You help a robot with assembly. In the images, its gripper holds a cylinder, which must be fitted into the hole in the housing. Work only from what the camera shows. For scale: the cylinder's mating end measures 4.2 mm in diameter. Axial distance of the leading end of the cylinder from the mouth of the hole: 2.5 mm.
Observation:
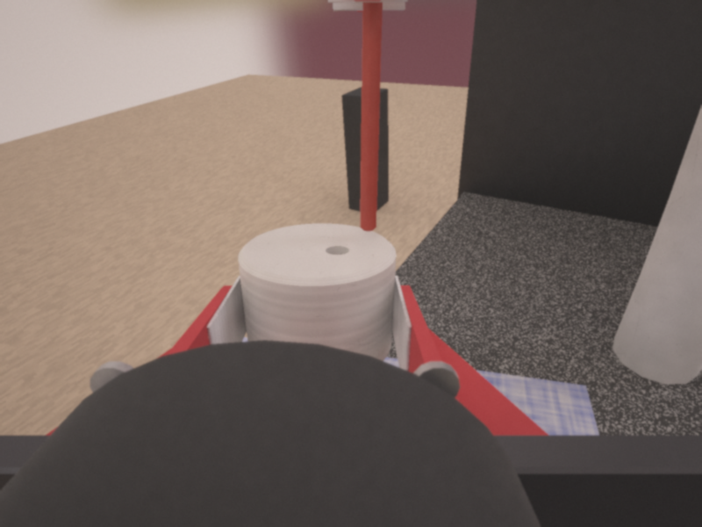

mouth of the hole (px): (337, 250)
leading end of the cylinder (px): (368, 229)
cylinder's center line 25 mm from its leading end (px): (370, 129)
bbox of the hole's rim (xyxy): [325, 245, 349, 254]
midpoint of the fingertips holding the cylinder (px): (368, 6)
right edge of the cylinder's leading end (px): (373, 229)
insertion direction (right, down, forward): [0.00, 0.91, 0.40]
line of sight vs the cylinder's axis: 71 degrees
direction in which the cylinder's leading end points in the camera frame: [0.00, 0.91, 0.40]
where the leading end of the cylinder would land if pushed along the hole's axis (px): (367, 238)
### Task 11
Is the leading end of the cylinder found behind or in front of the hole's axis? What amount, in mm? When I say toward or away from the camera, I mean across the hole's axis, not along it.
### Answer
8.2 mm behind
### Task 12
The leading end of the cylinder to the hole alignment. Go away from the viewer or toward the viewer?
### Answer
toward
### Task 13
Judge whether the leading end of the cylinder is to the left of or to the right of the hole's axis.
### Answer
right
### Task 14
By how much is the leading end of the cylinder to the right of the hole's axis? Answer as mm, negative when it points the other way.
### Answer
7.7
